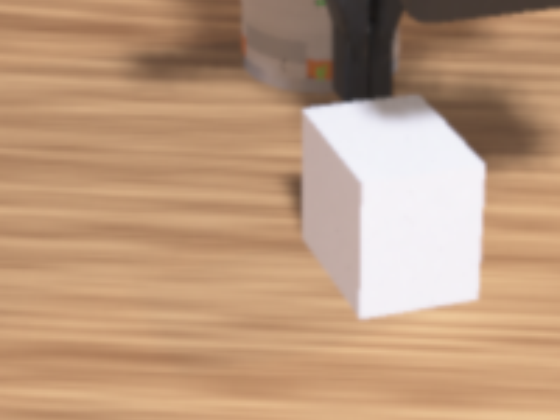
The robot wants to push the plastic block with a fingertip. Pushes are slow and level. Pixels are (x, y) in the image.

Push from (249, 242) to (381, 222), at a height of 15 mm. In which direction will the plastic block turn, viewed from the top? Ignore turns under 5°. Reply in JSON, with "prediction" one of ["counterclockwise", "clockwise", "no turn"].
{"prediction": "no turn"}
